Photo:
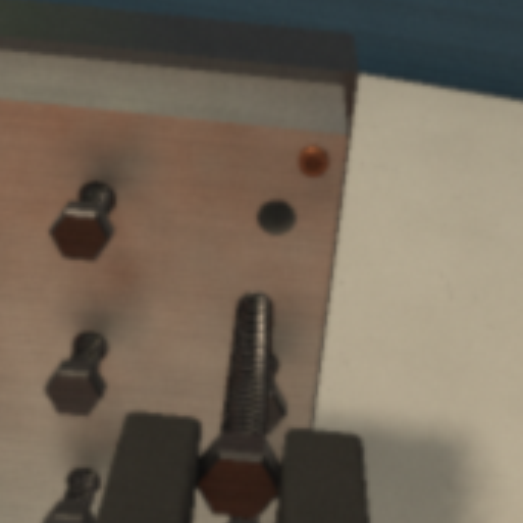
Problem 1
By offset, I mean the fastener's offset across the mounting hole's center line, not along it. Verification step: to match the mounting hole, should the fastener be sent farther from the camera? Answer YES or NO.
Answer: NO
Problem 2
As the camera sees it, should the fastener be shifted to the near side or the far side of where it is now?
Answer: the near side
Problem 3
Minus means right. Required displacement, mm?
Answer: -2.3 mm
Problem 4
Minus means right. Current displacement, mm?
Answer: 2.3 mm
